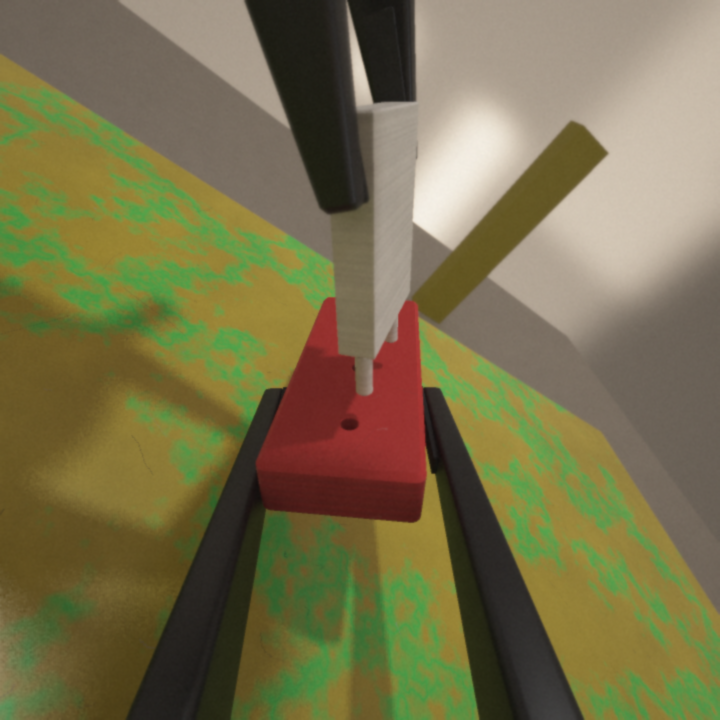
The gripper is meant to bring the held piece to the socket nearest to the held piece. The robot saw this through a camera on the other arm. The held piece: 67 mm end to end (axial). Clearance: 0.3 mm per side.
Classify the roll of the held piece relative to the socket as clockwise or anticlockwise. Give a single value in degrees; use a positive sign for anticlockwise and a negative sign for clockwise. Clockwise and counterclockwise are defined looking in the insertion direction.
-12.3
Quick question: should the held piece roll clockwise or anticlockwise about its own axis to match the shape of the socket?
Anticlockwise
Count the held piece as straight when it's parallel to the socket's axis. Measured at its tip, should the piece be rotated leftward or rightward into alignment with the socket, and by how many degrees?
Leftward, 1.8°
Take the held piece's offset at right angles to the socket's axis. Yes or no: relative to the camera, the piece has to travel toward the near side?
Yes
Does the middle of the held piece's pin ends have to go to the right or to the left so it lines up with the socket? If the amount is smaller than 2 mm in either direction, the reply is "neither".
Left
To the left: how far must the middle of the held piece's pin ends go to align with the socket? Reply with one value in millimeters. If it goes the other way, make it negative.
7.1
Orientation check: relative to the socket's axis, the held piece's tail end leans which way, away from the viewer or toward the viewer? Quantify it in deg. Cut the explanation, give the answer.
Toward, 1.4°
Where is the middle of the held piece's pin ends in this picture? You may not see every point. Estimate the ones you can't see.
[378, 363]
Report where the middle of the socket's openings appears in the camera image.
[354, 392]
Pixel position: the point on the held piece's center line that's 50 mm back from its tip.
[379, 190]
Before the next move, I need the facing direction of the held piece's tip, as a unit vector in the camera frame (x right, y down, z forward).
[0.02, 0.83, 0.55]
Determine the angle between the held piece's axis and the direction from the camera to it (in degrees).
55.7°
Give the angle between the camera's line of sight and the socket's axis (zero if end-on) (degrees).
53.1°
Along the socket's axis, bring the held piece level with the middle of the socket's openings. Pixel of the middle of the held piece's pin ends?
[377, 388]
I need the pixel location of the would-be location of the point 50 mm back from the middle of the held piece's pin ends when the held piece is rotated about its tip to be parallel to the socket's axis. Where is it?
[385, 189]
